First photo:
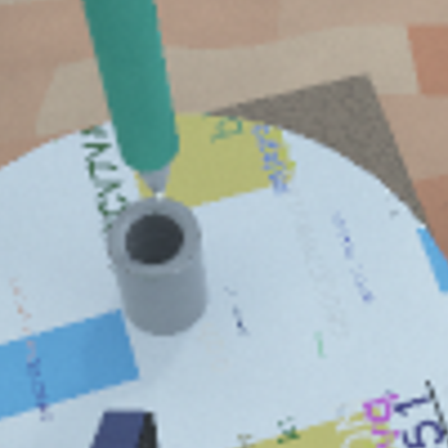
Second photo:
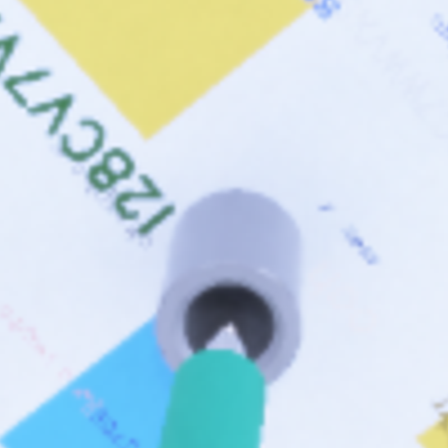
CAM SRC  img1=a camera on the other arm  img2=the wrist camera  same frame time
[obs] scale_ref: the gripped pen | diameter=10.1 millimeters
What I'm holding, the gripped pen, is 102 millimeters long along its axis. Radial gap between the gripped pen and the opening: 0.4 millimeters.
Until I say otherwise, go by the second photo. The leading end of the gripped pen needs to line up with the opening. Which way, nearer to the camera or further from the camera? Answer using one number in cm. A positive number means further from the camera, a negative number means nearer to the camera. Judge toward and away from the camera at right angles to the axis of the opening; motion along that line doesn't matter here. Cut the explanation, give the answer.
0.37
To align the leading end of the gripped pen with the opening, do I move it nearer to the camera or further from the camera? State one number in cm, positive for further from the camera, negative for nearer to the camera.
0.37
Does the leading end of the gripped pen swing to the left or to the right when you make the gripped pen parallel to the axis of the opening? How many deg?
left, 2°
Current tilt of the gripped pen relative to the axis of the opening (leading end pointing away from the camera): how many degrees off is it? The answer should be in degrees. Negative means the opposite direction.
0
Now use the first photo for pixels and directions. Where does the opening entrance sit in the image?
[153, 236]
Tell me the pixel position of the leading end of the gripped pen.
[160, 197]
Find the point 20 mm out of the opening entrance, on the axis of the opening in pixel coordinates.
[142, 179]
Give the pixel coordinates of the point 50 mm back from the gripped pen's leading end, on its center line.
[123, 22]
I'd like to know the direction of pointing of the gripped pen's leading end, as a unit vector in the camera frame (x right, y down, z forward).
[-0.03, 0.31, 0.95]
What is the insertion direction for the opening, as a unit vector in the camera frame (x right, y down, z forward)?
[-0.05, 0.30, 0.95]
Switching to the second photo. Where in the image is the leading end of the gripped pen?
[229, 329]
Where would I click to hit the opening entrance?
[228, 330]
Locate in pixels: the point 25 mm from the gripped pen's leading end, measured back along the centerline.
[213, 426]
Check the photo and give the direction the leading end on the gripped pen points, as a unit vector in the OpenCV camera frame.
[0.05, -0.39, 0.92]
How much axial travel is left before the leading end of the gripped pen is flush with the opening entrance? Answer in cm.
0.84 cm
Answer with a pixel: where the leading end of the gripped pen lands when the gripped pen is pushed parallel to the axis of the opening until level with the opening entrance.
[232, 301]
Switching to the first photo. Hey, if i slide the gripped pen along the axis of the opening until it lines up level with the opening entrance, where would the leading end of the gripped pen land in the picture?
[164, 221]
